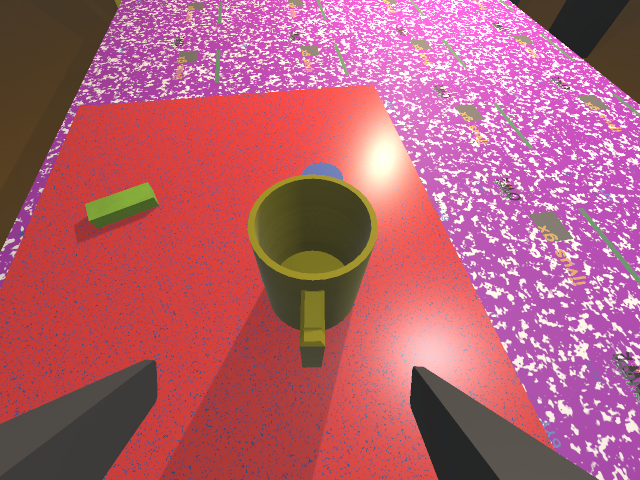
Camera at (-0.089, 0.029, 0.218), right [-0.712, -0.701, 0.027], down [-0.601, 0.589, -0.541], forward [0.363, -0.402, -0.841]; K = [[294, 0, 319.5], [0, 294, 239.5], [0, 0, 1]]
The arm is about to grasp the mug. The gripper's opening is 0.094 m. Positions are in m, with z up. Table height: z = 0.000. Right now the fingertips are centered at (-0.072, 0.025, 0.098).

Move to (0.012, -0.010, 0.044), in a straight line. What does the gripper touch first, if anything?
The mug

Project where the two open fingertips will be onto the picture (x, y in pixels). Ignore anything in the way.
(177, 253) and (316, 257)

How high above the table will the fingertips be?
0.044 m
